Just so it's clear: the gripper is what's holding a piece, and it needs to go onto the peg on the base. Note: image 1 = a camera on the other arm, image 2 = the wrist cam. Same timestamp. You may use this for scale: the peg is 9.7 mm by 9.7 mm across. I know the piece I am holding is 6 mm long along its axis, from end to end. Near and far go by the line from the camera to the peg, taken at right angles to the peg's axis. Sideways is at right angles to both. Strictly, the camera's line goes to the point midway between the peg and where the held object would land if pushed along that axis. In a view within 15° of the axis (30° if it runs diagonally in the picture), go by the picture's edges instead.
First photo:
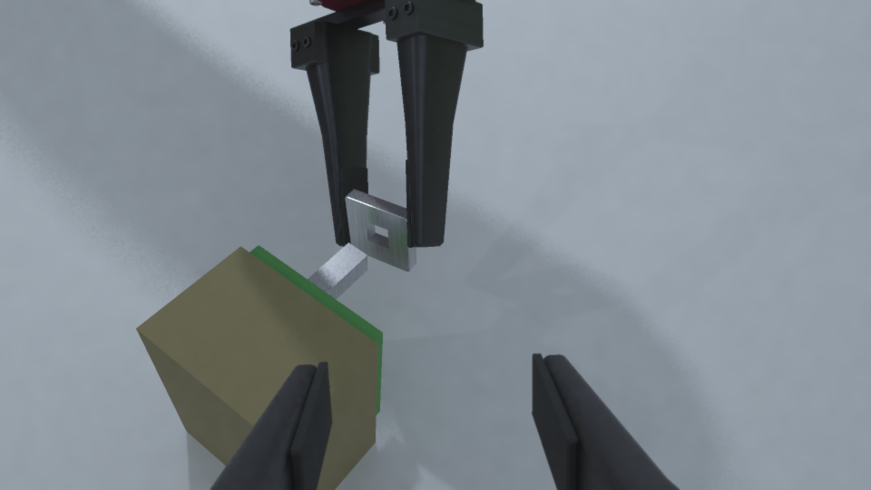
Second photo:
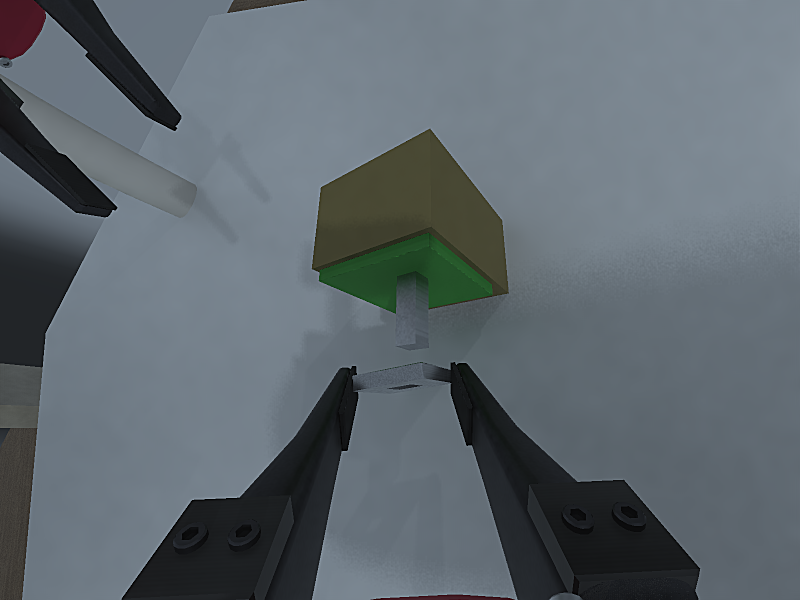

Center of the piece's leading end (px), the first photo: [377, 235]
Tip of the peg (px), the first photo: [358, 256]
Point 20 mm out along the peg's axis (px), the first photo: [389, 227]
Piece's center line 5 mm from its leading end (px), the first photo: [384, 228]
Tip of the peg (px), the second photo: [412, 347]
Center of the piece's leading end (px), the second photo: [403, 372]
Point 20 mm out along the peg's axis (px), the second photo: [411, 398]
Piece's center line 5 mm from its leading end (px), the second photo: [404, 385]
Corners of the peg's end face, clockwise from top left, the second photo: [395, 346], [415, 343], [428, 347], [409, 350]
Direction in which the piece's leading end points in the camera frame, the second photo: [-0.11, -0.94, 0.33]
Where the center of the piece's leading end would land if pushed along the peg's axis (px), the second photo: [403, 345]
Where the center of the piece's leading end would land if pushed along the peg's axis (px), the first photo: [360, 251]

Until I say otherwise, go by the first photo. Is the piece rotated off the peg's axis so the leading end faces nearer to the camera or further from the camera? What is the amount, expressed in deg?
Nearer, 6°

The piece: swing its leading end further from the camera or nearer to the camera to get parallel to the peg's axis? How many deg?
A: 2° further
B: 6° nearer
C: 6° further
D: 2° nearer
C

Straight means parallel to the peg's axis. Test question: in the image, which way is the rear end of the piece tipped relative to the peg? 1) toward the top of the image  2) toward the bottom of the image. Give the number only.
1

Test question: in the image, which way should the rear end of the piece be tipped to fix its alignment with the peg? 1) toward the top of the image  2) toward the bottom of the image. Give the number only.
2

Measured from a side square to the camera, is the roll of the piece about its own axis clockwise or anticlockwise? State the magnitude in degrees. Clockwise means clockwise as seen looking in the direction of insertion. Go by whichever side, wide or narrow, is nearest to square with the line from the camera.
Clockwise, 34°

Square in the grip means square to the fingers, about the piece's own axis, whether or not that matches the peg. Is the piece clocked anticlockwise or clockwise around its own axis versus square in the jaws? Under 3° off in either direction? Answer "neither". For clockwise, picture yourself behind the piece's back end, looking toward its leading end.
Anticlockwise

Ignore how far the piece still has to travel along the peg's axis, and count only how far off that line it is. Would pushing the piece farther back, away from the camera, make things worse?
No

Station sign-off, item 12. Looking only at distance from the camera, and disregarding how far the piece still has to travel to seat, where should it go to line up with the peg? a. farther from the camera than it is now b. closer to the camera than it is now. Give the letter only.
a

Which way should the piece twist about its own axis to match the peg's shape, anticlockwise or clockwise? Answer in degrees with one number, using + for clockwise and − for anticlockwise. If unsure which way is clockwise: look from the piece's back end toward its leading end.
-9
